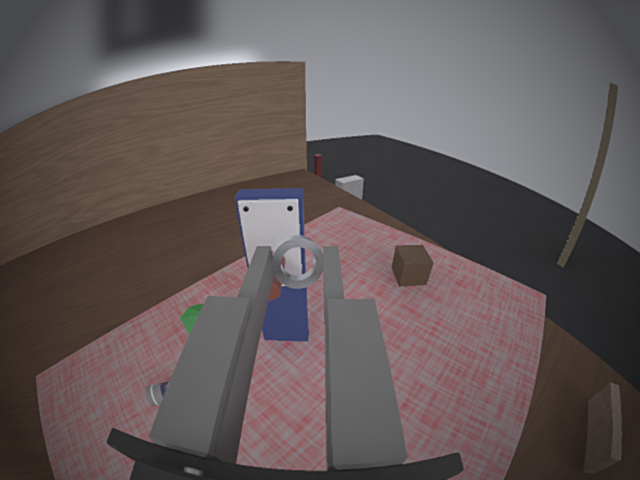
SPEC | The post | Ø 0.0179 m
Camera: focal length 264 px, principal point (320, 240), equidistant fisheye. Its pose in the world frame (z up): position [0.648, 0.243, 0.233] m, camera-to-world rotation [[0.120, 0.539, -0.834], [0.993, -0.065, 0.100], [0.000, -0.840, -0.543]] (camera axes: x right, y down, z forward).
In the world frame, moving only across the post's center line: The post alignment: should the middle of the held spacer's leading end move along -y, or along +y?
-y
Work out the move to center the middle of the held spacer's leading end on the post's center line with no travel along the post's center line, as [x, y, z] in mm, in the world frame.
[-2.7, -22.3, -32.8]
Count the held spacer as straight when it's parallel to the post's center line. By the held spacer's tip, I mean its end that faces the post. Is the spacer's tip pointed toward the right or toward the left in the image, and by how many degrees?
Toward the left, 4°
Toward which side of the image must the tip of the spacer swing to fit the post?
Right
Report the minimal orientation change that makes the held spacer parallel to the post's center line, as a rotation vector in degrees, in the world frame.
[2, 20, -9]
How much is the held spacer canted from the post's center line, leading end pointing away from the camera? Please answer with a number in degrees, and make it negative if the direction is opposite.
21
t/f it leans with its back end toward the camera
true
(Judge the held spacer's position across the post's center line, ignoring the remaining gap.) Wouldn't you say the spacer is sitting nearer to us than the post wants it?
Yes
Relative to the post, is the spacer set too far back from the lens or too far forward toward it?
Too far forward toward the lens, 37.0 mm.
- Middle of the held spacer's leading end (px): (297, 259)
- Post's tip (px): (266, 293)
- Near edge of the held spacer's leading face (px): (301, 235)
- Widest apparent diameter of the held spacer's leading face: 50 px
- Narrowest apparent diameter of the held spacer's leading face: 48 px
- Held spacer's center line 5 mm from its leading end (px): (297, 262)
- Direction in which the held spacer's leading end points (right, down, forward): [-0.16, -0.22, 0.96]
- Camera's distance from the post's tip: 17.6 cm
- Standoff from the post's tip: 6.6 mm
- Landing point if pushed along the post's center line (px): (298, 252)
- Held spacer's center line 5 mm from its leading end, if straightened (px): (296, 265)
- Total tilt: 22°
